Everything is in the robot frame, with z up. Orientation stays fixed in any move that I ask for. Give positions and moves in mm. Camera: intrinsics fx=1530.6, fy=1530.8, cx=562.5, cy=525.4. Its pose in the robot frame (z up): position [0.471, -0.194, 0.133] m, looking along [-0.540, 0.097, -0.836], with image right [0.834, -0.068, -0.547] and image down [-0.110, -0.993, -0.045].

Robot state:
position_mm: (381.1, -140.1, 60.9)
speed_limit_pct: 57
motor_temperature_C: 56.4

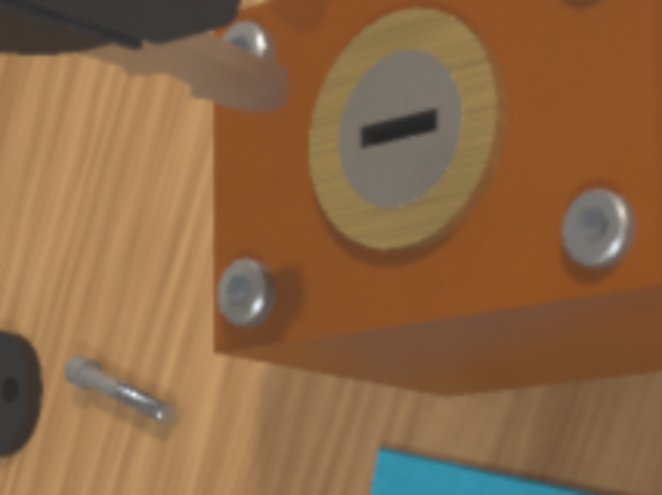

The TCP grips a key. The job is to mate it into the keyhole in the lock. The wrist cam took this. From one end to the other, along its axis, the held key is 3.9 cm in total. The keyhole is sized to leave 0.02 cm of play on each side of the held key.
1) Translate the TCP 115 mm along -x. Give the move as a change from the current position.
(-115.0, 0.0, 0.0)
